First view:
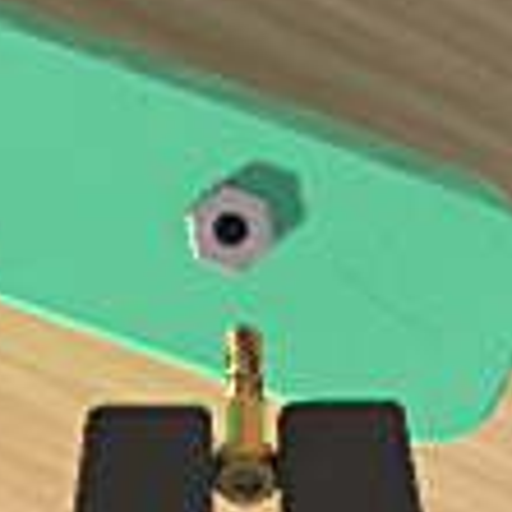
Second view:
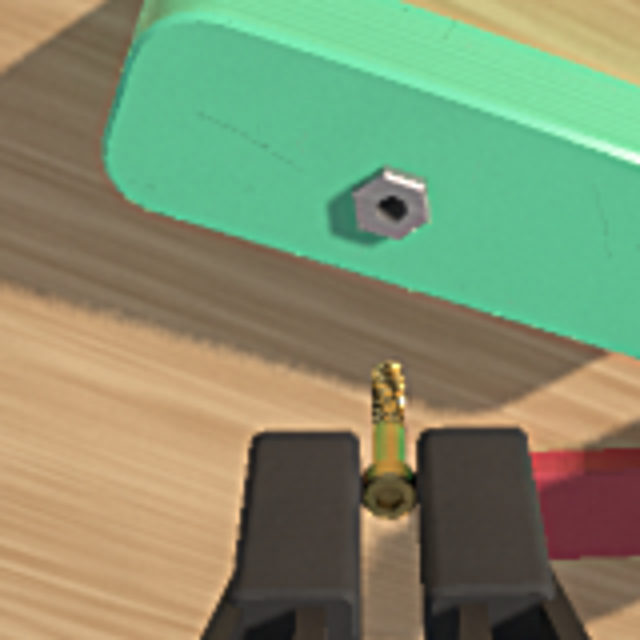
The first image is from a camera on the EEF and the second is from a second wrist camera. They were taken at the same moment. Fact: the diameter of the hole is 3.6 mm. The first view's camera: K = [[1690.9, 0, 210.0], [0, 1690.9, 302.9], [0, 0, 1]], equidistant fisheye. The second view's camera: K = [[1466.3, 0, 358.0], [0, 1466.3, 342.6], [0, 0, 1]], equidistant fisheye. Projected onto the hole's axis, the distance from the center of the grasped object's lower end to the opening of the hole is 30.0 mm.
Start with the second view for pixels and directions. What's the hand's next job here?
Tilt the grasped object's back end 13° away from the viewer, pivoting on its tip. Move the grasped object 2.7 mm away from the viewer. Then guide it straight in.
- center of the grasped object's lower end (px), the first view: (243, 339)
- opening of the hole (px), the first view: (231, 229)
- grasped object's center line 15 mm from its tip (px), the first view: (245, 438)
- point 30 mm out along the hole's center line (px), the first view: (239, 307)
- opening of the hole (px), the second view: (391, 209)
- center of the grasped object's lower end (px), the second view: (387, 374)
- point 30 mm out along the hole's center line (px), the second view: (390, 395)
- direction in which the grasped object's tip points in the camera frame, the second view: [0.01, -0.46, 0.89]
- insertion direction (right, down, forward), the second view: [0.02, -0.65, 0.76]
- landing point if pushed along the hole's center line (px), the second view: (388, 189)
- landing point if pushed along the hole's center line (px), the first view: (234, 256)
